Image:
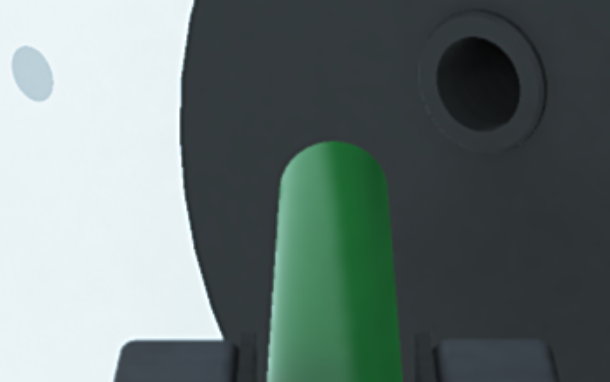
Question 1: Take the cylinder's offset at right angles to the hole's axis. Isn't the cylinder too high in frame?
No

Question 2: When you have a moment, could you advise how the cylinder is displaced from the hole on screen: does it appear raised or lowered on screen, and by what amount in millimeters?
Lowered, 2.3 mm

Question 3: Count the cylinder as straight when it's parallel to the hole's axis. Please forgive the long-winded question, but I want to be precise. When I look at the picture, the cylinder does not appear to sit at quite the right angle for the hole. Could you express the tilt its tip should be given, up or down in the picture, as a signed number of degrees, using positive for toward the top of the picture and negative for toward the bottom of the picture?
-20°

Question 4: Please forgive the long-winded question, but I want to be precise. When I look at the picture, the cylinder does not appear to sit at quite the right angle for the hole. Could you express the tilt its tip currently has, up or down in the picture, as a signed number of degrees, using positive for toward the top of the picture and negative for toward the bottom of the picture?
+20°

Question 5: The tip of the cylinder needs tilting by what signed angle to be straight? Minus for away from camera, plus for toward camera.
+29°

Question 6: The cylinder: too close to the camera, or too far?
Too close

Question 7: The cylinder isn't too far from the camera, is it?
No, it isn't.

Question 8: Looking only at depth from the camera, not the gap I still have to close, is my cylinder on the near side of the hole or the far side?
It's on the near side.
